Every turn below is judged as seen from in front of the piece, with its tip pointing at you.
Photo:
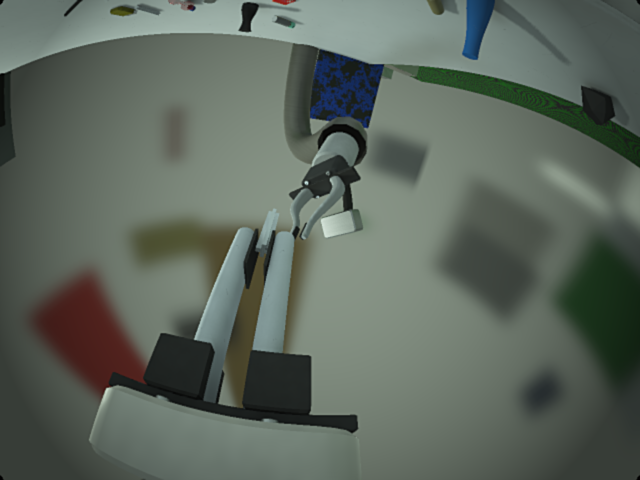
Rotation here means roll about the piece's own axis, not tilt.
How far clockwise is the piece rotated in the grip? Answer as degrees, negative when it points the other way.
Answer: -10
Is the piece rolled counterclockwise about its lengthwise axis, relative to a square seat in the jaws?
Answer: yes
